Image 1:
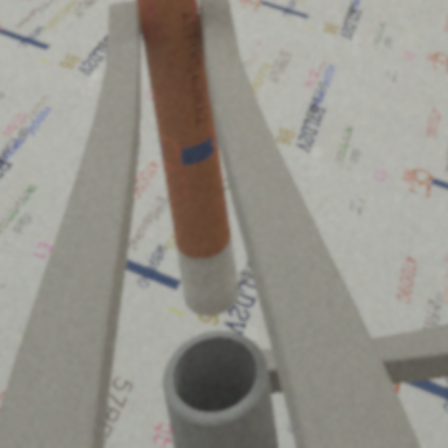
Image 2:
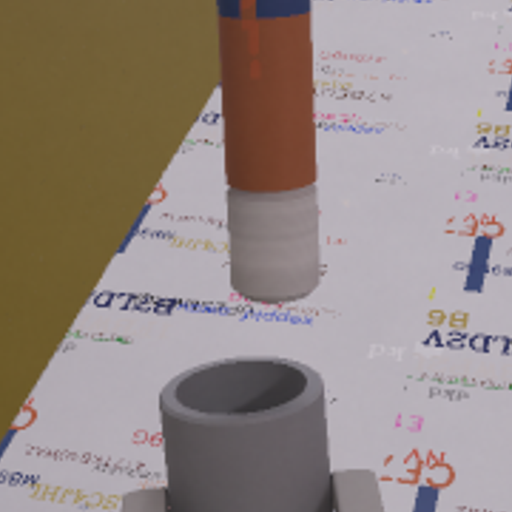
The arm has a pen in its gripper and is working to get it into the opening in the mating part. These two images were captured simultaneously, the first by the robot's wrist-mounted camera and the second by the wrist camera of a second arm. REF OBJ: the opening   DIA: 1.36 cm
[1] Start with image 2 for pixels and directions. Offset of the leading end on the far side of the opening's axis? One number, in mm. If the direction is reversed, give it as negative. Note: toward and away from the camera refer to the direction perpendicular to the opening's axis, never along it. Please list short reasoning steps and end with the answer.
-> Image 2: leading end at [276, 291], opening at [241, 386]
Image 1: leading end at [212, 299], opening at [214, 373]
Let g be the gap along the axis, d the offset away from image 2's camera, and s the offset to the right in image 2
s ≈ 4.3 mm
In image 2 it looks 8.9 mm out along the axis: 0.92 g + 0.39 d - 0.01 s = 8.9
In image 1 it looks 1.6 mm across the axis (right is positive): -0.99 d + 0.15 s = 1.6
Solving: g = 10.1 mm, d = -1.0 mm
So: -1.0
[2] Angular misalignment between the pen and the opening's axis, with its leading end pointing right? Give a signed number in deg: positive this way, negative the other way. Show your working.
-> Leading end at [276, 291]
20 mm back along its center line: [267, 95]
If it were straight, that would be at [260, 95]
The difference has a component of 7.5 px right
At about 10.37 px/mm, that's 7.5 / 10.37 = 0.7 mm
Its rear end leans asin(0.7 / 20) = 2° that way, so its leading end points left
So: -2
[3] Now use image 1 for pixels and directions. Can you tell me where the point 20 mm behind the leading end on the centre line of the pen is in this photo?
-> [196, 191]
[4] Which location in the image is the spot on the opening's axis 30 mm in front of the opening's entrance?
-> [189, 216]
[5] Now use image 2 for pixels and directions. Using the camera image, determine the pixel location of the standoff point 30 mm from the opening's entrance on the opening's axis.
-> [215, 98]
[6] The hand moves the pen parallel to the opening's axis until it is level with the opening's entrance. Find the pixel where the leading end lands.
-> [283, 386]
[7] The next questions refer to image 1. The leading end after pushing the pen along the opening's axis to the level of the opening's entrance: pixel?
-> [220, 349]
